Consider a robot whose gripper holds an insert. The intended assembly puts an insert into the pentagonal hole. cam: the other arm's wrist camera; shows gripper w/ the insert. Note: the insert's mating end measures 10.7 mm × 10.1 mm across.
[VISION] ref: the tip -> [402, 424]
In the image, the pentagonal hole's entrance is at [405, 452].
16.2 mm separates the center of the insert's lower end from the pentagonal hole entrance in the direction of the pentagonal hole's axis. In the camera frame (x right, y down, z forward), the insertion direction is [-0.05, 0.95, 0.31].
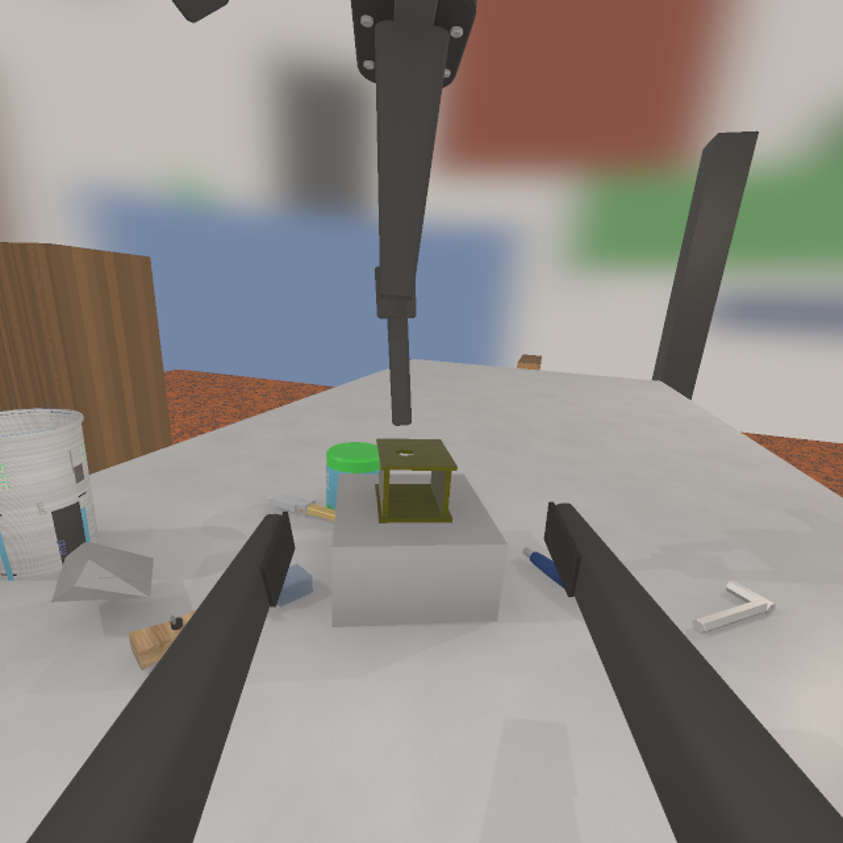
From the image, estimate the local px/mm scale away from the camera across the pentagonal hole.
0.6
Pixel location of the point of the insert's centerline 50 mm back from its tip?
[397, 328]
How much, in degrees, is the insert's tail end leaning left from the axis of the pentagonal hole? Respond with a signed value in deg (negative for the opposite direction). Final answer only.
+5.3
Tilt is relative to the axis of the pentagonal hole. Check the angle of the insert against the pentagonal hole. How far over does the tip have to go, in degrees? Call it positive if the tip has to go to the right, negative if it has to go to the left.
-5.3°
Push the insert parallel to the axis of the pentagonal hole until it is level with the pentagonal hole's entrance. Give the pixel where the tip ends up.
[400, 452]
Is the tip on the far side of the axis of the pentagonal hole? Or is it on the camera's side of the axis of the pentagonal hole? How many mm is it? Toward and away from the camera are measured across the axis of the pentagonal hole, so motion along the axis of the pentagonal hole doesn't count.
Hard to tell from this view: probably between 8.0 mm to the camera's side and 2.0 mm to the far side. I'd look again from closer, or from another side.
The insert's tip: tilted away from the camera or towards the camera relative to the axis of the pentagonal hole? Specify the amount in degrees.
Towards, 4.4°
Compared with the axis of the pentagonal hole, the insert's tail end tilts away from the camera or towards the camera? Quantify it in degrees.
Away, 4.4°
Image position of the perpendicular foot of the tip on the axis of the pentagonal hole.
[406, 424]
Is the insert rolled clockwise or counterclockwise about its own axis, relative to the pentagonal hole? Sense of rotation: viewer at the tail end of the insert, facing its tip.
Clockwise
